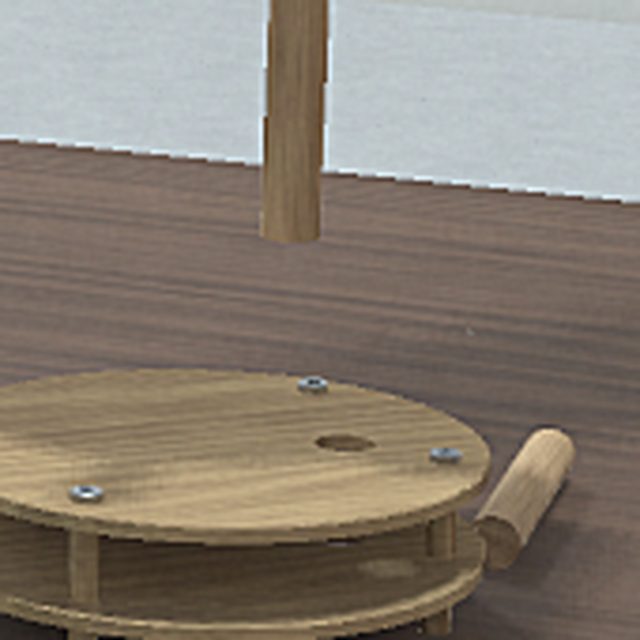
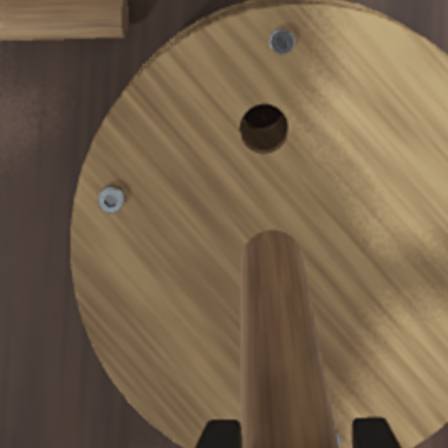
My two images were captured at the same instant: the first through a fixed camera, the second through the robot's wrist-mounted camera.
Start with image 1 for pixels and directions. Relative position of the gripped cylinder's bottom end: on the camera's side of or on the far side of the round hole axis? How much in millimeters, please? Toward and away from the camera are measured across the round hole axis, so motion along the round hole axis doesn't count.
Far side, 2.5 mm
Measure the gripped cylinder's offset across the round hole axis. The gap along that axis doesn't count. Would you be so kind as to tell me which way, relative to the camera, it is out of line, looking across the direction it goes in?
Away from the camera
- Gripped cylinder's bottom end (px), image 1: (289, 236)
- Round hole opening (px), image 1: (345, 443)
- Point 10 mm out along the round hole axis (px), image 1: (347, 386)
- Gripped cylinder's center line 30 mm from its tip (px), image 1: (297, 57)
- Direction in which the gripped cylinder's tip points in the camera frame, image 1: [-0.03, 0.95, 0.32]
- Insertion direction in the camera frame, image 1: [-0.03, 0.95, 0.32]
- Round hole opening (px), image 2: (264, 128)
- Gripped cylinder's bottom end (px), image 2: (271, 262)
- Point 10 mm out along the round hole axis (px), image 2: (265, 143)
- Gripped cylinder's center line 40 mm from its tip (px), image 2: (289, 443)
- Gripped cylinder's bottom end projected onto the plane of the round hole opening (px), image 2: (264, 183)
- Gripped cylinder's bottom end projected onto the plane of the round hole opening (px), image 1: (281, 436)
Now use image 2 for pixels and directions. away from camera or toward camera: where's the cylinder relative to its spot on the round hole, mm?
away from camera, 11.1 mm
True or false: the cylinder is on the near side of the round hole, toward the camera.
False
